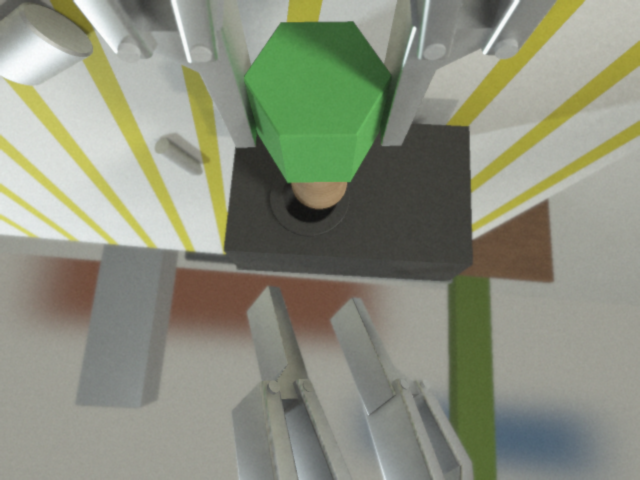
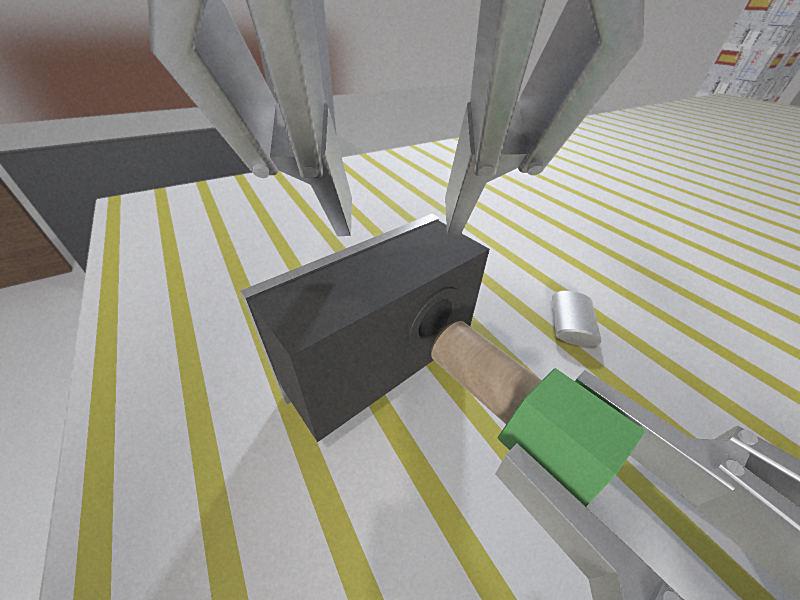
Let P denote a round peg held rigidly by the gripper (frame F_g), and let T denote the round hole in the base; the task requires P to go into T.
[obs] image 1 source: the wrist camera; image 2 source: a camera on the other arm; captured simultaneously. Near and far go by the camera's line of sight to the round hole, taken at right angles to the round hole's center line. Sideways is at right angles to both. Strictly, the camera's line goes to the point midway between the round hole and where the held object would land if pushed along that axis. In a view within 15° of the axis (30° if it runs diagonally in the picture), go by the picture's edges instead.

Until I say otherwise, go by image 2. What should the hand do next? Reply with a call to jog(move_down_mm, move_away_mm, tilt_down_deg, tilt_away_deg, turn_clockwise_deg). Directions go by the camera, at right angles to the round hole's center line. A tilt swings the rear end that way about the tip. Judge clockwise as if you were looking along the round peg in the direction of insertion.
jog(-4.4, 0.9, 0, 0, 0)

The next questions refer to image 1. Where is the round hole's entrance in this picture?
(309, 196)

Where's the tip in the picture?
(319, 184)

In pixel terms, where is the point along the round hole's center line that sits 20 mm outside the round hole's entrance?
(308, 179)

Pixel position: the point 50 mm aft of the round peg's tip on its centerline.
(318, 126)

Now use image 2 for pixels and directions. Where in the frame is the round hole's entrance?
(436, 319)

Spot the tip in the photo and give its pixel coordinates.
(445, 338)

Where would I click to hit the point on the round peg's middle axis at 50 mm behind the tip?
(538, 414)

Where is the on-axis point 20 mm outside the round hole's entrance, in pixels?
(467, 343)

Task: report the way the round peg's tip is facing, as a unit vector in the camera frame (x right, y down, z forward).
[-0.64, -0.52, 0.56]

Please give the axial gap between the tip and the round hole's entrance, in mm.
11 mm

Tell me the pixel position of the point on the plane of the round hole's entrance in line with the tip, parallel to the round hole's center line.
(430, 325)

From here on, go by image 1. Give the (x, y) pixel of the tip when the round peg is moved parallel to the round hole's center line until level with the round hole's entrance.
(319, 193)
